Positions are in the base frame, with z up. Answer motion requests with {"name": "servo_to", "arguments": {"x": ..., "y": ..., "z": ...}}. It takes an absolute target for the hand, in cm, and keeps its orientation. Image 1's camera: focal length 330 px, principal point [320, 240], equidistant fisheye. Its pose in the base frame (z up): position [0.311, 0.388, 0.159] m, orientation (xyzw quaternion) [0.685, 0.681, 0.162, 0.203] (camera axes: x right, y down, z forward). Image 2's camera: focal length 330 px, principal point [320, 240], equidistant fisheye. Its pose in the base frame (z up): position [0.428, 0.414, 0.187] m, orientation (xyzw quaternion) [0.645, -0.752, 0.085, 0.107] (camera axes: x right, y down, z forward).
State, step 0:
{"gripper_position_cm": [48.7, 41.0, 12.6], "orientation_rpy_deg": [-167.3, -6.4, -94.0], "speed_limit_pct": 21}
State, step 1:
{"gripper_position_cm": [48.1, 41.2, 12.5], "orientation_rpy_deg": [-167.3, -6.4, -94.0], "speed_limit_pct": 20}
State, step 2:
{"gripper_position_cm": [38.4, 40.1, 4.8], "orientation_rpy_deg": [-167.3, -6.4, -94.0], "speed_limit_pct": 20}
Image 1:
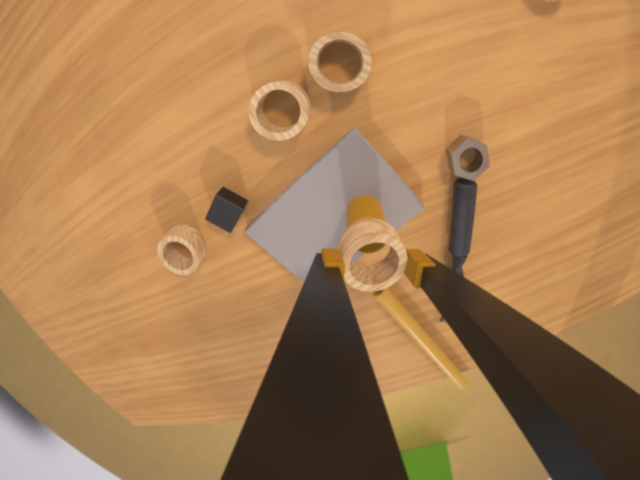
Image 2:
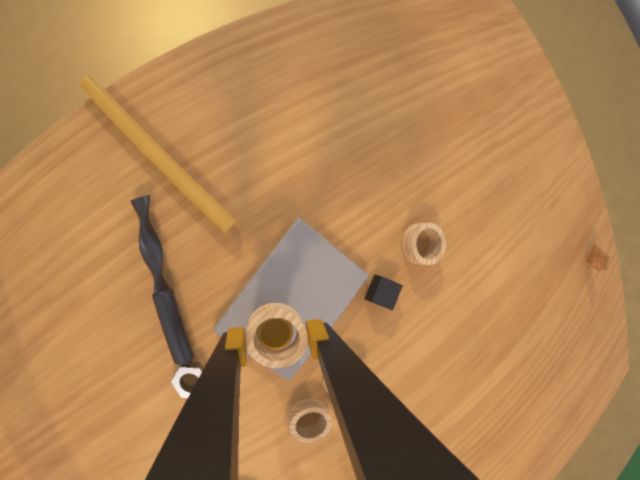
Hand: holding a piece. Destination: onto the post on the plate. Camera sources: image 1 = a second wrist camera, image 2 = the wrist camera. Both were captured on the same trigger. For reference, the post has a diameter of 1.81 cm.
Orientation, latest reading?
[-167.3, -6.4, -94.0]
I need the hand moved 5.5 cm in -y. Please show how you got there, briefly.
Now at [38.4, 40.1, 4.8]
Move by [0.0, -5.5, 0.0]
x: 38.4 + 0.0 = 38.4
y: 40.1 - 5.5 = 34.6
z: 4.8 + 0.0 = 4.8
Answer: {"name": "servo_to", "arguments": {"x": 38.4, "y": 34.6, "z": 4.8}}
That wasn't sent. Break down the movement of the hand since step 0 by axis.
[-10.3, -0.9, -7.8]
